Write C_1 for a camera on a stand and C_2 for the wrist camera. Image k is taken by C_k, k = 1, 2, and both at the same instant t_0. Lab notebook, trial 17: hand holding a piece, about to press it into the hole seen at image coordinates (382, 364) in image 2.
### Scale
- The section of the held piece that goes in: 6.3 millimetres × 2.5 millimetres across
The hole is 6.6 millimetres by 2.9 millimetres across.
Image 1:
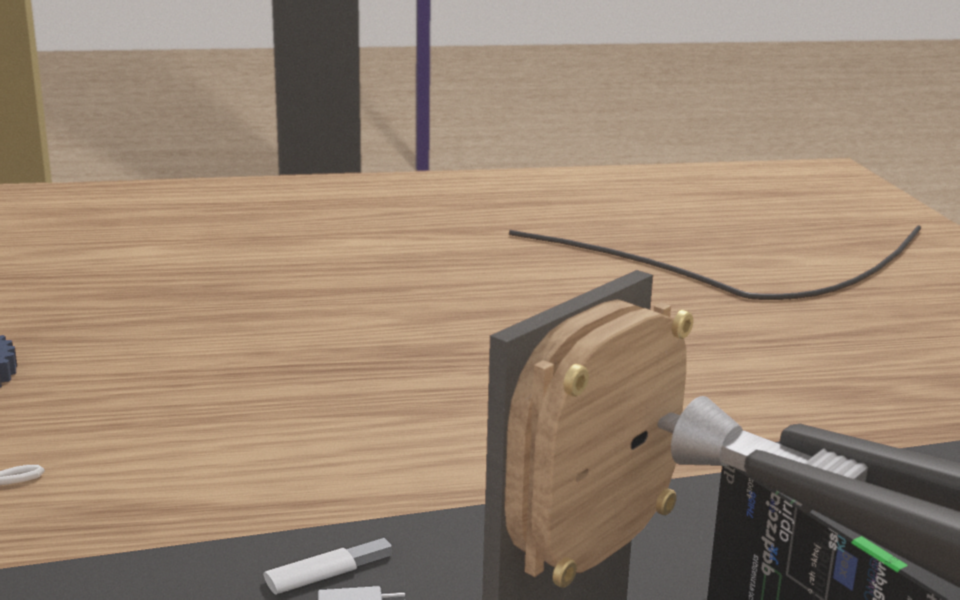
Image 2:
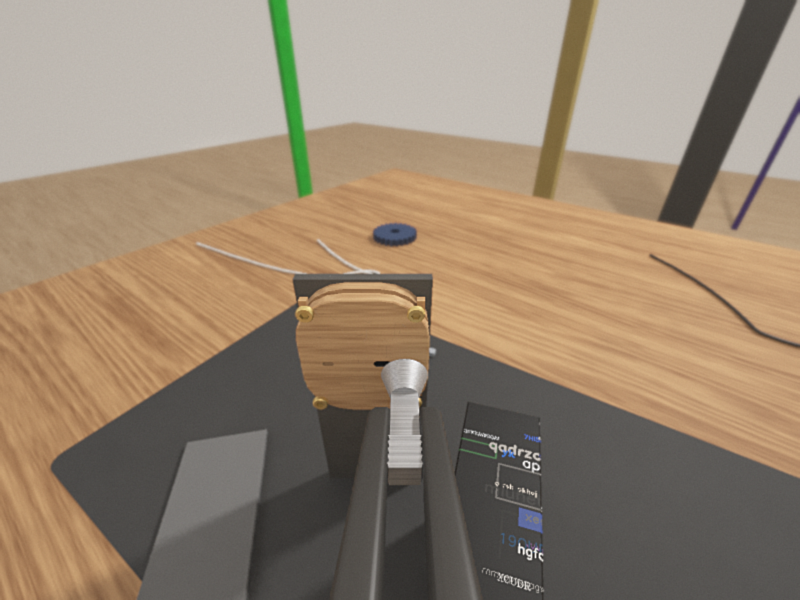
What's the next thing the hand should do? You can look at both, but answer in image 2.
Move the piece 8.6 mm left and 2.5 mm away from the camera. Then push it straight in.

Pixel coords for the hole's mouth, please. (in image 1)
[639, 440]

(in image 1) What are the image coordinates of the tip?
[664, 419]

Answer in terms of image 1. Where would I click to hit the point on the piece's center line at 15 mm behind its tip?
[721, 441]

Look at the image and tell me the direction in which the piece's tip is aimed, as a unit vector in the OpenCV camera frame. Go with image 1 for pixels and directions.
[-0.75, -0.27, 0.60]

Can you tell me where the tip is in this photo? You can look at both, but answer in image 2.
[404, 361]

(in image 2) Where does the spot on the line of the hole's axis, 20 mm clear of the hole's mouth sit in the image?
[379, 403]

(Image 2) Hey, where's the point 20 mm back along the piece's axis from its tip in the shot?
[404, 401]

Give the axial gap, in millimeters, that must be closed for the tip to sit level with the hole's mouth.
0.9 mm

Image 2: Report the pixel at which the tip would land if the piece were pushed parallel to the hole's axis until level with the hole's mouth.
[404, 359]

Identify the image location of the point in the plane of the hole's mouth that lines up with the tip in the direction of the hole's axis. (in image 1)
[661, 418]

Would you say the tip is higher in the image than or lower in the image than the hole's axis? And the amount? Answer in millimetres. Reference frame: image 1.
6.5 mm higher

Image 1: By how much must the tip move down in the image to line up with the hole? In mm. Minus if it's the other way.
6.5
